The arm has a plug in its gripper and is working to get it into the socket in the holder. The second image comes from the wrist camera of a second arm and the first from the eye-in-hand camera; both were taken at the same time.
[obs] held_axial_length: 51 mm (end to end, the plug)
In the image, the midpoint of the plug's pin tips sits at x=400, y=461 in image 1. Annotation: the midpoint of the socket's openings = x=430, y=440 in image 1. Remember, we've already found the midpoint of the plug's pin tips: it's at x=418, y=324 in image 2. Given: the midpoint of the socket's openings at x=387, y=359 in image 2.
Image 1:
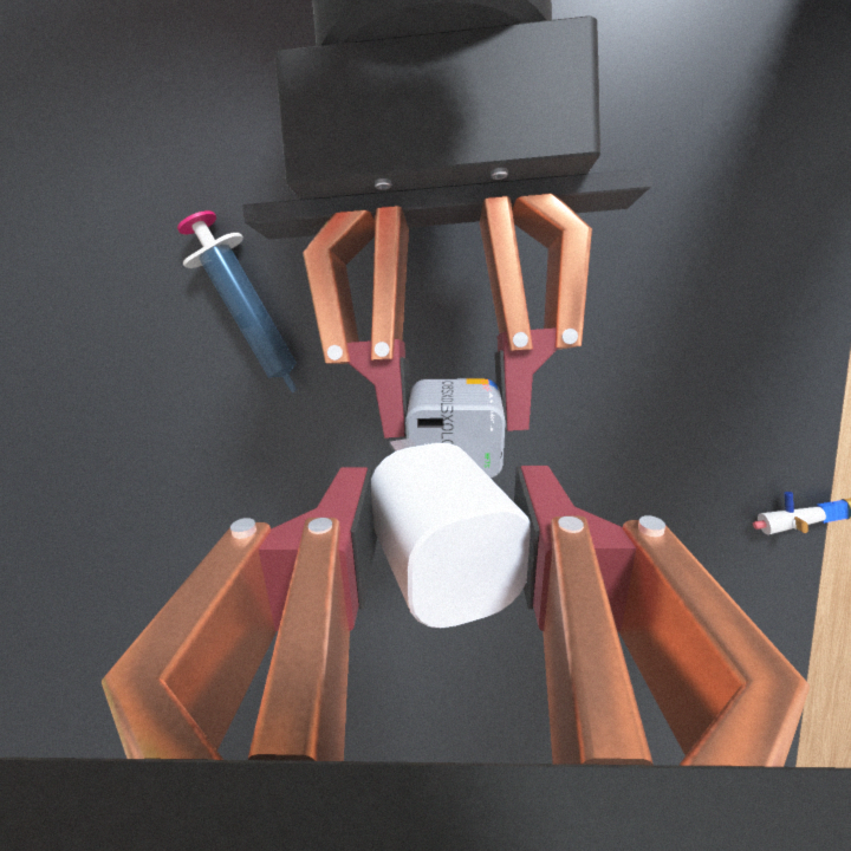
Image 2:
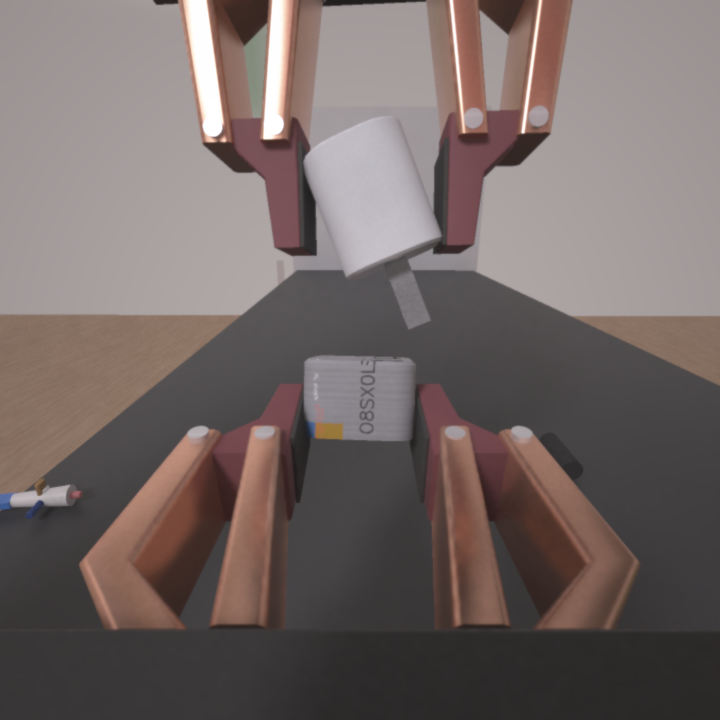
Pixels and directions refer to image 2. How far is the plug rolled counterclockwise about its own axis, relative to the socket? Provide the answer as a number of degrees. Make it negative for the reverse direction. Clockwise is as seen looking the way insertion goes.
-2

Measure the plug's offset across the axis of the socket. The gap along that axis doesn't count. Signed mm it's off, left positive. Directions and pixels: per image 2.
-8.5 mm

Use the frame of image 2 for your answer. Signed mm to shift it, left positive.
8.5 mm

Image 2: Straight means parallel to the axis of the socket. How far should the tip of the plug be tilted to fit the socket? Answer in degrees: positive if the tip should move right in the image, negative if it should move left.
-23°

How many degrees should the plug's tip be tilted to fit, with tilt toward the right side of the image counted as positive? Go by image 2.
-23°

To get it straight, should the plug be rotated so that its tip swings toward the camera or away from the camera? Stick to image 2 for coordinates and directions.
Toward the camera

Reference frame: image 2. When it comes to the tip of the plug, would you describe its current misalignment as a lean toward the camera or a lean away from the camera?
Away

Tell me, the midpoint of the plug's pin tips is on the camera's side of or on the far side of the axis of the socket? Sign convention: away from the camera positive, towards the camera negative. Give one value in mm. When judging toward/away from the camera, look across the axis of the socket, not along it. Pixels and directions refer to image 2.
1.3

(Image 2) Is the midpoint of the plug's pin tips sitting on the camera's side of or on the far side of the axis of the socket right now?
far side

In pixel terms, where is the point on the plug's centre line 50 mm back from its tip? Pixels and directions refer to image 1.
x=472, y=569

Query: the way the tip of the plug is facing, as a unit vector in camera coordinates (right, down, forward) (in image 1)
[-0.34, -0.38, 0.86]

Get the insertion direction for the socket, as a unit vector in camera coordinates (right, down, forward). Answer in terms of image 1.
[0.05, -0.49, 0.87]

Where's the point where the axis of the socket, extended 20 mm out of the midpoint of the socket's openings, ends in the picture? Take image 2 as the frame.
x=389, y=288

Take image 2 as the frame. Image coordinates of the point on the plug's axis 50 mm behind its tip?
x=352, y=152

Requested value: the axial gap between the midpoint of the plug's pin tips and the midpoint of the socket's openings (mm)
10.1 mm

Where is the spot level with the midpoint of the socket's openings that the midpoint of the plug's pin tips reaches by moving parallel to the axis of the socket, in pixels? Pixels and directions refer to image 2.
x=417, y=360

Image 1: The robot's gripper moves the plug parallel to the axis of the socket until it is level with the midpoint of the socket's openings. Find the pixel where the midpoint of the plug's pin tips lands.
x=403, y=443

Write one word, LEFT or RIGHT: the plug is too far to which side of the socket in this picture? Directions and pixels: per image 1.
LEFT

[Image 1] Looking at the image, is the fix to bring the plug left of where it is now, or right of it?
The fix is to bring it right.
